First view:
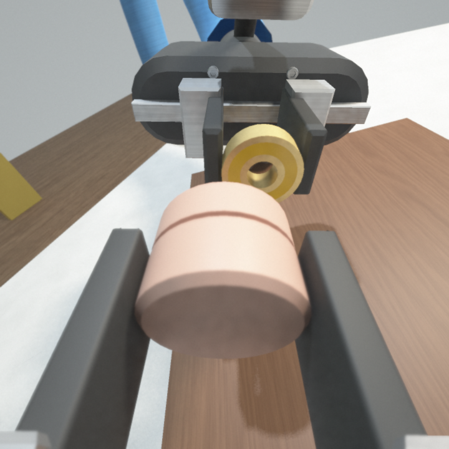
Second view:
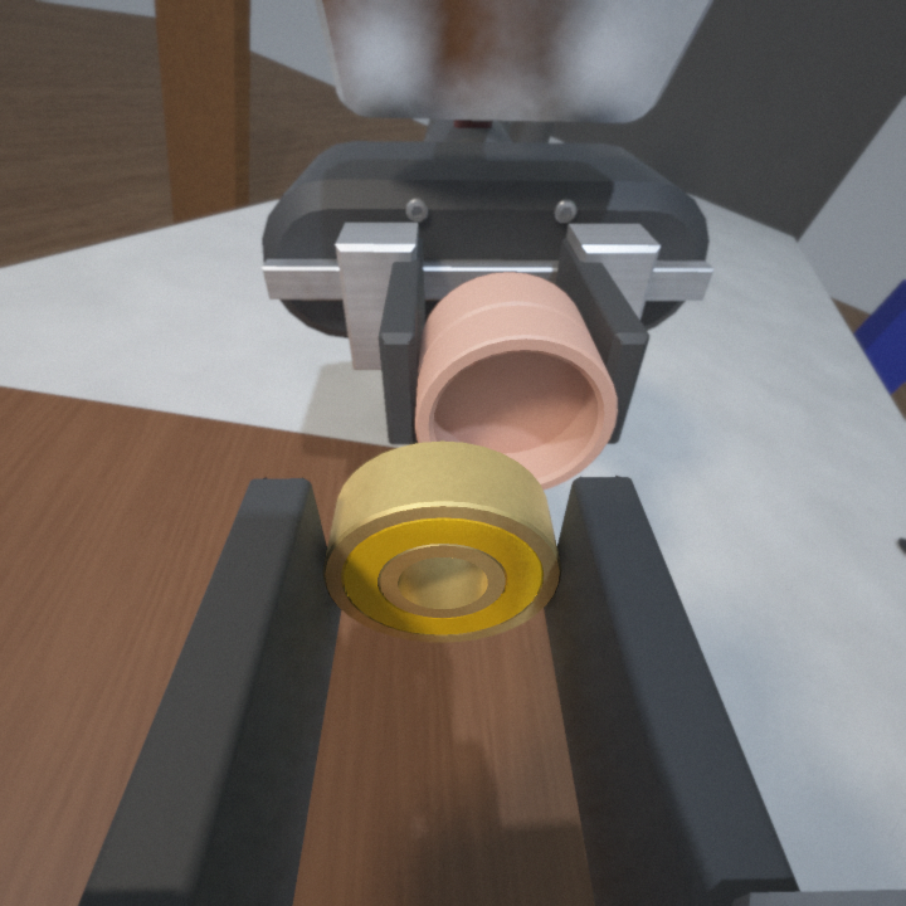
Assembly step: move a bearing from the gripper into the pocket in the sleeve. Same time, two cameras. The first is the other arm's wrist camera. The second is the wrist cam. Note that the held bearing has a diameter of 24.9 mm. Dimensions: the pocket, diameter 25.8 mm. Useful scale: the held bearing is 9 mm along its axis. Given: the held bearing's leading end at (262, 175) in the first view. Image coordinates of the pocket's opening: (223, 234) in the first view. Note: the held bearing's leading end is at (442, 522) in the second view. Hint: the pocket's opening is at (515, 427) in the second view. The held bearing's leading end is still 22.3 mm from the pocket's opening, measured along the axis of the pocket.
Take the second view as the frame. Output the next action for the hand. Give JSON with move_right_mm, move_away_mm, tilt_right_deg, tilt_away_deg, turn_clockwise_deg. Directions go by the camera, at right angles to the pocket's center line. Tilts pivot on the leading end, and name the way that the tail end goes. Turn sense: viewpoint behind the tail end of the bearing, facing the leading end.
{"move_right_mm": 11.0, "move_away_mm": 4.8, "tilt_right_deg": 0, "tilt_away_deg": 0, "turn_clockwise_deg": 0}
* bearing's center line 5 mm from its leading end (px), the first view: (260, 167)
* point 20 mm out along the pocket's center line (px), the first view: (224, 188)
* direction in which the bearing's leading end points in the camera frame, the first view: [-0.01, 0.68, -0.73]
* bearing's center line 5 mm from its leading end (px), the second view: (442, 556)
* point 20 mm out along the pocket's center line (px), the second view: (533, 525)
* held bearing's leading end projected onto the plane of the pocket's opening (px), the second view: (442, 410)
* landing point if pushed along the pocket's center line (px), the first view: (271, 225)
